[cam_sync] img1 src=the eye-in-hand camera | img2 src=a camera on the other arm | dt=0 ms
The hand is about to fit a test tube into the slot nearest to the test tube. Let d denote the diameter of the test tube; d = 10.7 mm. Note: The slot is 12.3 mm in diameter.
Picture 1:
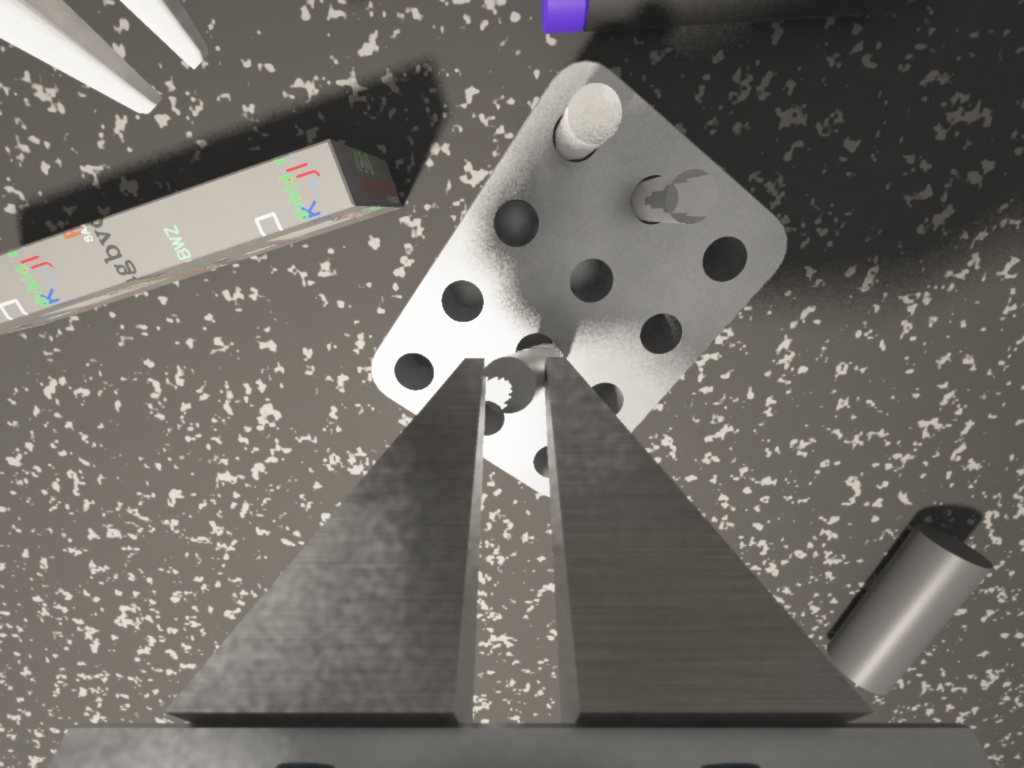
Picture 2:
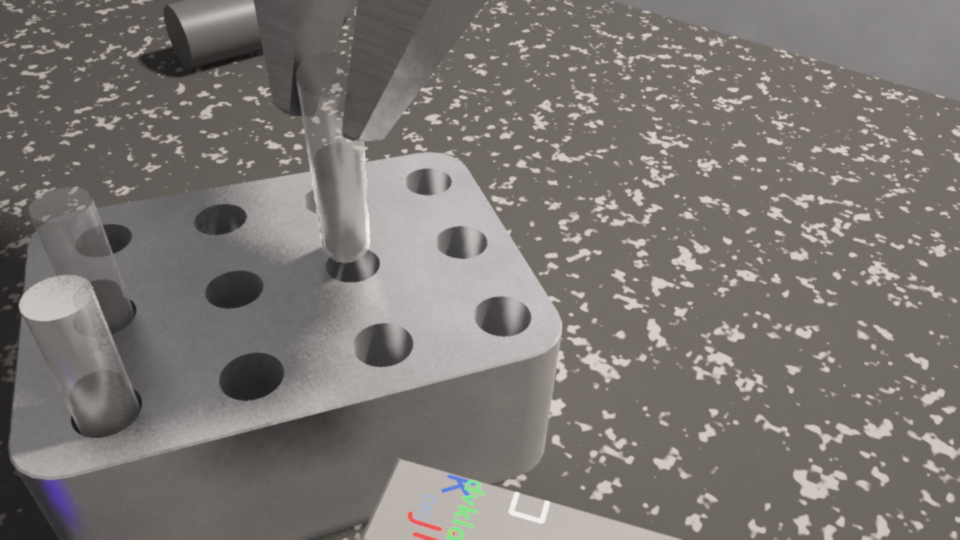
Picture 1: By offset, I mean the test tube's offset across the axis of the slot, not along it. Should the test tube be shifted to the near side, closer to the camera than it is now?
Yes
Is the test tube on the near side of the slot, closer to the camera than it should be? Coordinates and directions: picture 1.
No
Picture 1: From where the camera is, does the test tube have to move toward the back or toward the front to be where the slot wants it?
front
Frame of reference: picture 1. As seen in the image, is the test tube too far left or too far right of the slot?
Too far right
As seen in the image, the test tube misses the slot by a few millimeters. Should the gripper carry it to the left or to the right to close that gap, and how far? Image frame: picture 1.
To the left, 2.7 mm
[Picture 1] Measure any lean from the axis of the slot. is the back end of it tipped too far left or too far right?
left
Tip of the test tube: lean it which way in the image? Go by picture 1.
Left
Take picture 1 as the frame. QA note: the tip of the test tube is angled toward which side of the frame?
Right
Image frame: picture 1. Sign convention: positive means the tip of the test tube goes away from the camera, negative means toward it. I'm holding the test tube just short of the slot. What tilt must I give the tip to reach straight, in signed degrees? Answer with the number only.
-14
